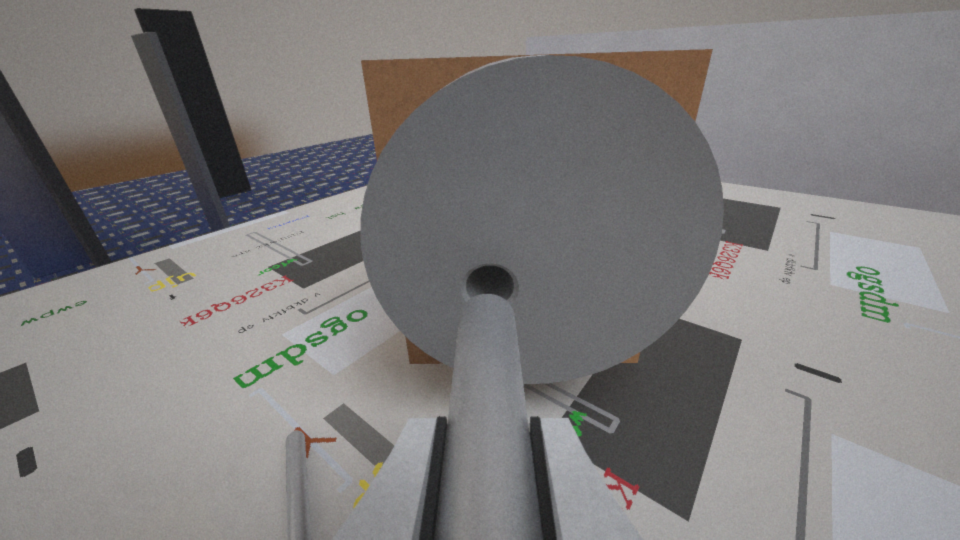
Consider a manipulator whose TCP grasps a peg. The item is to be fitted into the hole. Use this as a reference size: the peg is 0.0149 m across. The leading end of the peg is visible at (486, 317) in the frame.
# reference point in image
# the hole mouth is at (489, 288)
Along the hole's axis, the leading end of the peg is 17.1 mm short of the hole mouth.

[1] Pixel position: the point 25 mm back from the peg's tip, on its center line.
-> (487, 383)

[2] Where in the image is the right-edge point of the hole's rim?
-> (514, 289)

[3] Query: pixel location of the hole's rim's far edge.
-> (489, 308)

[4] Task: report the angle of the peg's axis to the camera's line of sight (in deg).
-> 33

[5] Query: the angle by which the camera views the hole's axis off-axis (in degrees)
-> 32

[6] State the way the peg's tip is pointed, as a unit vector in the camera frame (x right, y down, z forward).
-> [0.01, -0.44, 0.90]

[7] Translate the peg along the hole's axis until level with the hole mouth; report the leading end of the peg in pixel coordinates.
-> (487, 284)

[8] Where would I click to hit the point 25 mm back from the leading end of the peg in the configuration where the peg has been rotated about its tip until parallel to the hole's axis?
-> (486, 388)

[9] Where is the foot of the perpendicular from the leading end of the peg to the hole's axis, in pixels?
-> (489, 322)

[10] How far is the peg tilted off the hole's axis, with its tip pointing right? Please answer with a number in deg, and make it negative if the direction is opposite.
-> -1

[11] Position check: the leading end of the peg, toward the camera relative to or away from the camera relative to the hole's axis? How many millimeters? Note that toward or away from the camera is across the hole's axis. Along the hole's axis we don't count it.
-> 1.7 mm toward

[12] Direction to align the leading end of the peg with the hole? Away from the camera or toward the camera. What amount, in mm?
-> 1.7 mm away

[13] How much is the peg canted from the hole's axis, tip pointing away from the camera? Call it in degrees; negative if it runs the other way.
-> 3
